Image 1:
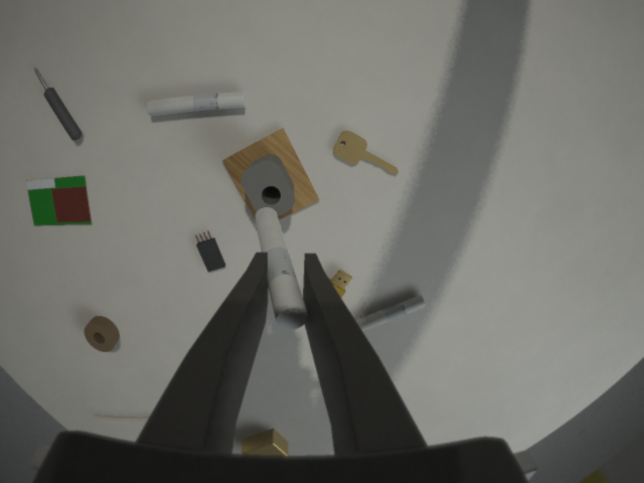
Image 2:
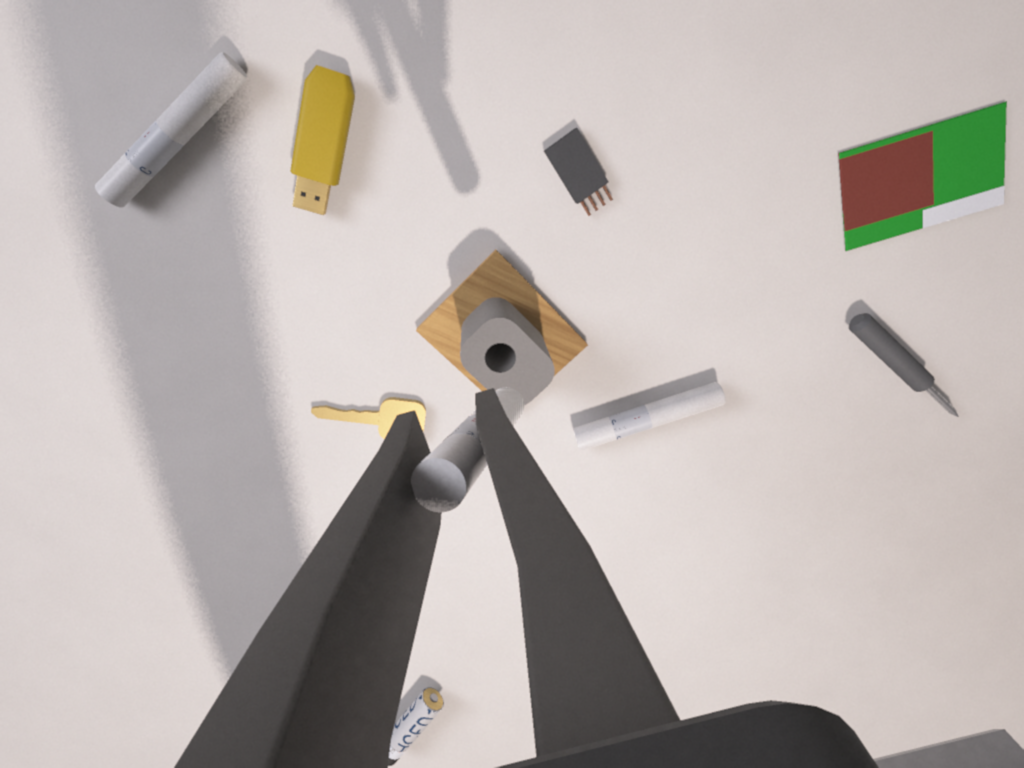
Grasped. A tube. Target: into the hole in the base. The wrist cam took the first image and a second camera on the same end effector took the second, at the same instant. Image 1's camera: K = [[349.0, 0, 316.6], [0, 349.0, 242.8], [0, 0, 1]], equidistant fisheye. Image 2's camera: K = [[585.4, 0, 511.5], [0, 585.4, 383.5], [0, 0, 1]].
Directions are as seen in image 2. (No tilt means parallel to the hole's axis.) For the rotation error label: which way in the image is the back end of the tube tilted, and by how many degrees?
Left, 12.9°
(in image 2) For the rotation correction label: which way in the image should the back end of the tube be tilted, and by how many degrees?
Right, 12.9°
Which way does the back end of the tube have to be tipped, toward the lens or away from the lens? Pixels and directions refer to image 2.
Away from the lens
